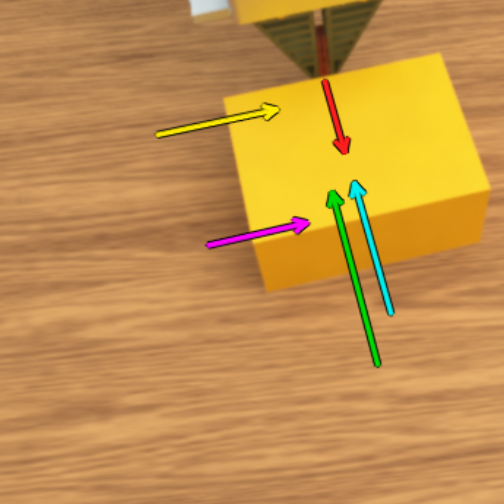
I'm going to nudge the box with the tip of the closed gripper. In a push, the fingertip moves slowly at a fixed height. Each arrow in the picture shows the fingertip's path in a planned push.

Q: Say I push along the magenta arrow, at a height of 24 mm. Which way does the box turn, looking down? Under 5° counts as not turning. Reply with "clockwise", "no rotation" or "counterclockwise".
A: counterclockwise
